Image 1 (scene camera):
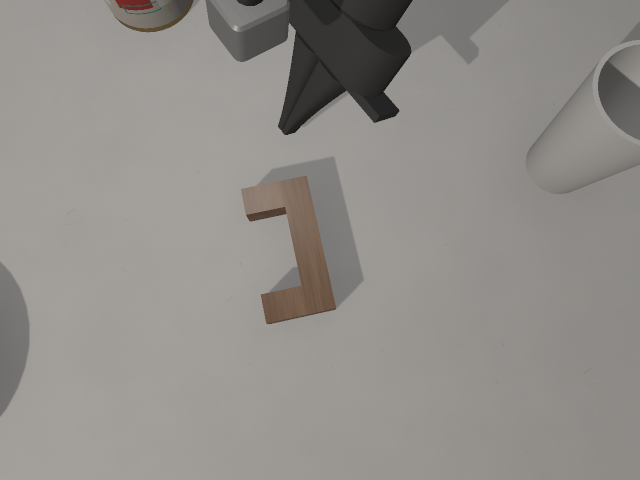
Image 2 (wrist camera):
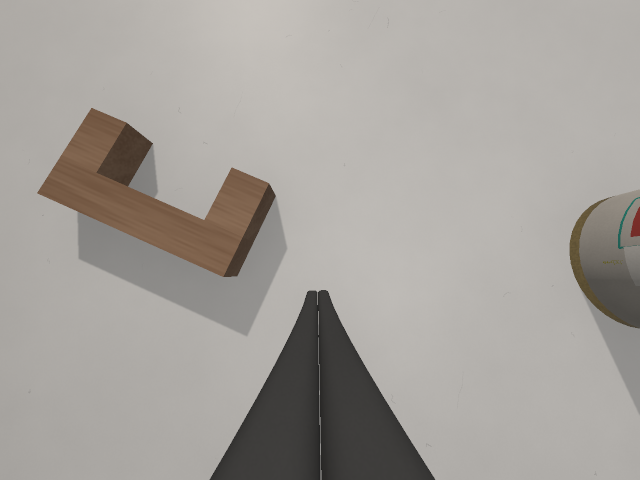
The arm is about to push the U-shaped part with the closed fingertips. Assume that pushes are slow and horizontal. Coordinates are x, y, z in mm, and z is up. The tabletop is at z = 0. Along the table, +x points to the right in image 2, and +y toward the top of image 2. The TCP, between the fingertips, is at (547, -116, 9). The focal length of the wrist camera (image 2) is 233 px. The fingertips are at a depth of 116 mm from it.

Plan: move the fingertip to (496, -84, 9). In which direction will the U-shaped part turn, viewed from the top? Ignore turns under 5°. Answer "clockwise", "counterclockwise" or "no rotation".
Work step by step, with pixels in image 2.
The push goes from (317, 299) to (218, 236).
In image 2, it goes mostly left.
The center of mass is at (161, 203).
The push's line passes through the center of mass.
Pushing left, through the center of mass, slides it with almost no turn.
Answer: no rotation

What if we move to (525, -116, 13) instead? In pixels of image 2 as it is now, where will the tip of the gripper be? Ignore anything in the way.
(272, 300)

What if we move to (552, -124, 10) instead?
(329, 316)
